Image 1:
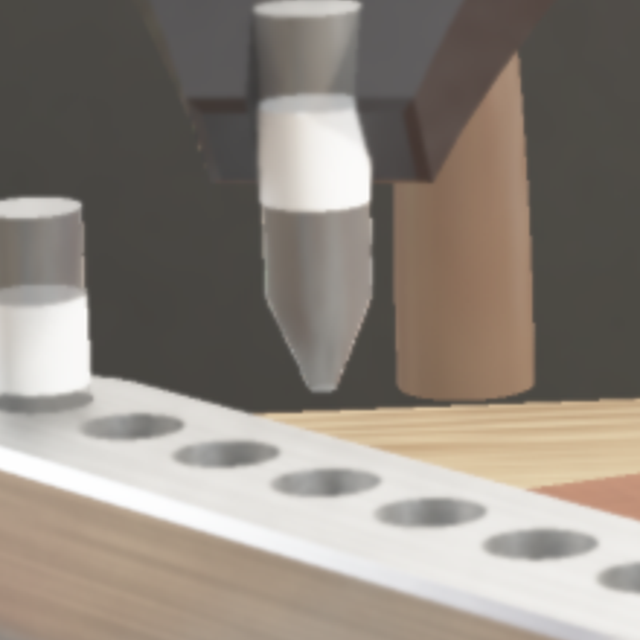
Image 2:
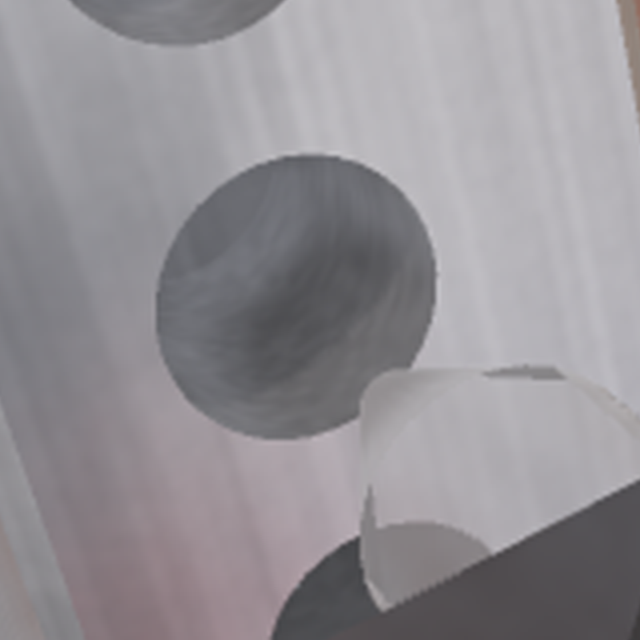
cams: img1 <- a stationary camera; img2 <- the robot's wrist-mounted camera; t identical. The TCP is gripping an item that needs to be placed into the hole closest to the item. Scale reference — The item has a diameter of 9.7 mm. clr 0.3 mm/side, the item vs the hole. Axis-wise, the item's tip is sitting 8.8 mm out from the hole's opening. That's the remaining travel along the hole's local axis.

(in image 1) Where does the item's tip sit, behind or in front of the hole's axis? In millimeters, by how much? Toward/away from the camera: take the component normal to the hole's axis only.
0.3 mm behind
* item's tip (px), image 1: (322, 388)
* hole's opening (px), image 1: (325, 482)
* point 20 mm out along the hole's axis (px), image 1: (318, 268)
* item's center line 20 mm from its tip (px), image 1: (314, 172)
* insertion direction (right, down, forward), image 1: [0.02, 0.97, 0.23]
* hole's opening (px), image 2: (299, 300)
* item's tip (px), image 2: (394, 404)
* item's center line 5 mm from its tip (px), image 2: (457, 466)
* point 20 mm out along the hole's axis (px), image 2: (548, 541)
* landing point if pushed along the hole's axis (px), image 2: (295, 307)
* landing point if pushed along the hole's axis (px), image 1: (325, 481)
